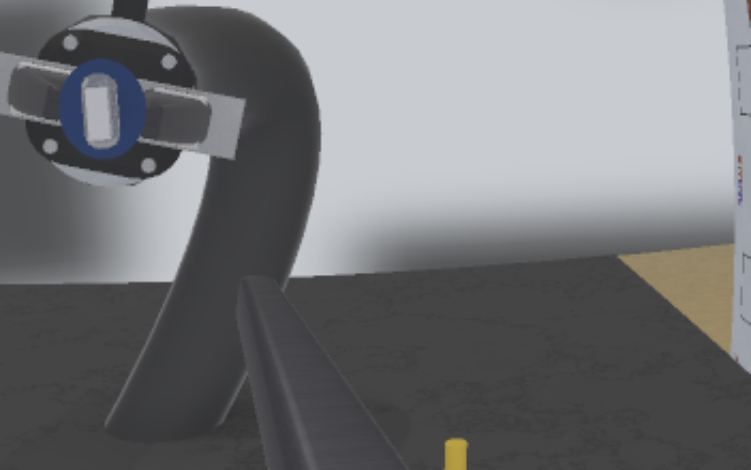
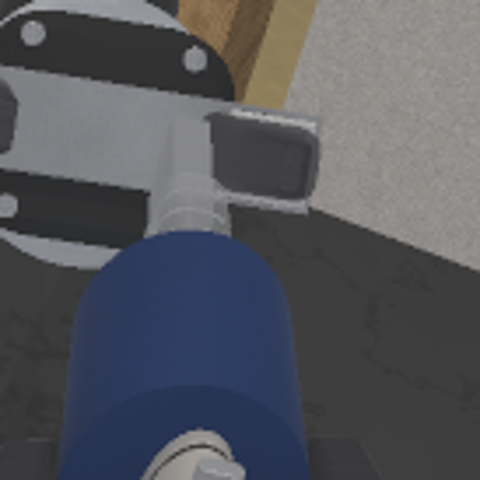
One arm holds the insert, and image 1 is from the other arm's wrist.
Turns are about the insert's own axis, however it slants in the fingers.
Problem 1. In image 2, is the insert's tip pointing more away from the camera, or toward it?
Away
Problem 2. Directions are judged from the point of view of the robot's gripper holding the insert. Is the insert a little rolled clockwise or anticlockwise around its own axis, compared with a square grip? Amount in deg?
Clockwise, 16°
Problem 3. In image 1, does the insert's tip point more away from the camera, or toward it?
Toward
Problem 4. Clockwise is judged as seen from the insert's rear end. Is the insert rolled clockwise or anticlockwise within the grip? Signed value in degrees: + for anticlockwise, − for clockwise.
-16
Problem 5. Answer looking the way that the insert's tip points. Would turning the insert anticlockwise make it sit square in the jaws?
Yes
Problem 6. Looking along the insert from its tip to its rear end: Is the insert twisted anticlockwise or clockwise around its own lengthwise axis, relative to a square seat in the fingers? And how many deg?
Anticlockwise, 16°
